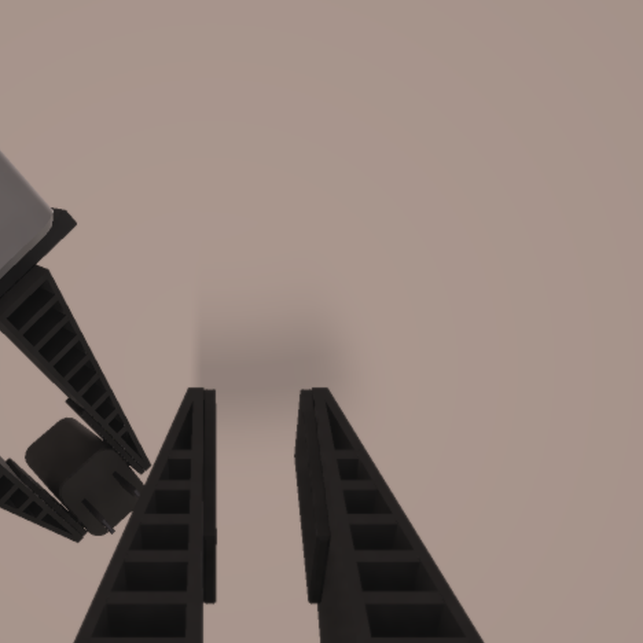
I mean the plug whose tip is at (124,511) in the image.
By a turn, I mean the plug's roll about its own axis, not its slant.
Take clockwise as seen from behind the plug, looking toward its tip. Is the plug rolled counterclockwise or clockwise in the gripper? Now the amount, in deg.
6° counterclockwise

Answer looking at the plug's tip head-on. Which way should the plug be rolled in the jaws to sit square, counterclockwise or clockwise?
counterclockwise
